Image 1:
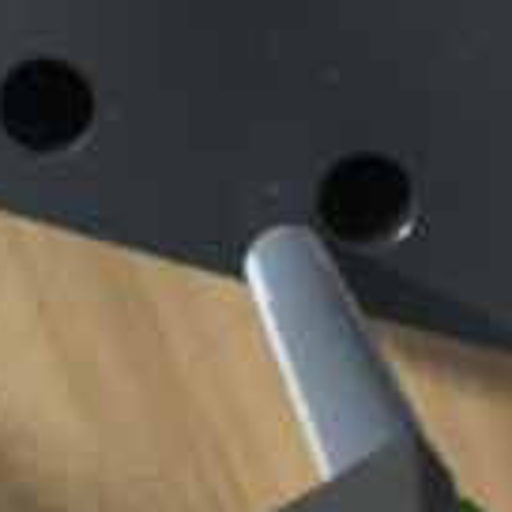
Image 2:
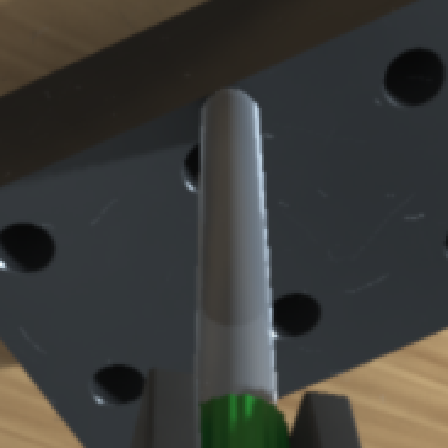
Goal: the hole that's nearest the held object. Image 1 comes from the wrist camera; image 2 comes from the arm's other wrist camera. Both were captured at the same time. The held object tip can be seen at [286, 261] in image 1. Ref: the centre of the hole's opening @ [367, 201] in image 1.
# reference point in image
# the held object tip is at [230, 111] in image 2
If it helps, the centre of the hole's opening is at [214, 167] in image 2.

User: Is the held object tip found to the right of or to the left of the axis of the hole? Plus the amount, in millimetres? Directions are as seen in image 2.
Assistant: Right, 4.0 mm
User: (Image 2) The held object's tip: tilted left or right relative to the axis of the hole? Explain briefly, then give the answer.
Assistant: Tip at [230, 111]
50 mm back along its center line: [234, 361]
If it were straight, that would be at [285, 334]
The difference has a component of 56.2 px left
At about 9.66 px/mm, that's 56.2 / 9.66 = 5.8 mm
Its tail end leans asin(5.8 / 50) = 7° that way, so its tip points right
=> Right
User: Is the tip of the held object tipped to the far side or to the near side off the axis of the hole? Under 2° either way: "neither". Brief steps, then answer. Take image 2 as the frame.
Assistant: Tip at [230, 111]
50 mm back along its center line: [234, 361]
If it were straight, that would be at [285, 334]
The difference has a component of 18.2 px to the far side
At about 7.13 px/mm, that's 18.2 / 7.13 = 2.6 mm
Its tail end leans asin(2.6 / 50) = 3° that way, so its tip points to the near side
=> Near side
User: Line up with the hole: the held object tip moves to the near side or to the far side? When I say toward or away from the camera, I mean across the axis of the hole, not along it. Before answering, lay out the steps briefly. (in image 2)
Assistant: Image 2: tip at [230, 111], hole at [214, 167]
Image 1: tip at [286, 261], hole at [367, 201]
Let g be the gap along the axis, d the offset away from image 2's camera, and s the offset to the right in image 2
s ≈ 4.0 mm
In image 2 it looks -7.6 mm out along the axis: 0.52 g + 0.86 d - 0.02 s = -7.6
In image 1 it looks 3.8 mm out along the axis: 0.29 g - 0.69 d - 0.67 s = 3.8
Solving: g = 0.6 mm, d = -9.1 mm
=> Far side
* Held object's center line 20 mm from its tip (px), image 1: [320, 336]
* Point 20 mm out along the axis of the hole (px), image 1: [384, 266]
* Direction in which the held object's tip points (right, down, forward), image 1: [-0.18, -0.19, 0.96]
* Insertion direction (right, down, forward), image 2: [-0.08, -0.43, 0.90]
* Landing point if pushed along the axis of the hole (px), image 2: [229, 109]
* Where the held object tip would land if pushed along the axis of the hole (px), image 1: [286, 259]
